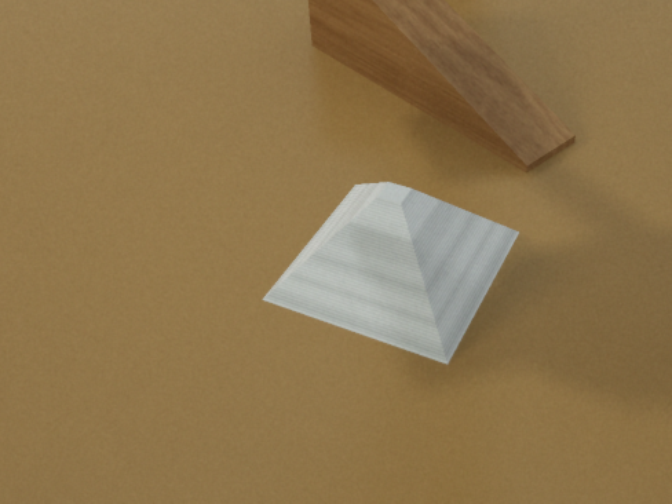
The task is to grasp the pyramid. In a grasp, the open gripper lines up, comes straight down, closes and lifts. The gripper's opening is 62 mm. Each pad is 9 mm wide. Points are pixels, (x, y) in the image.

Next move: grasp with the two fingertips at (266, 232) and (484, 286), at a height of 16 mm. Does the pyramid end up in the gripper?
No.
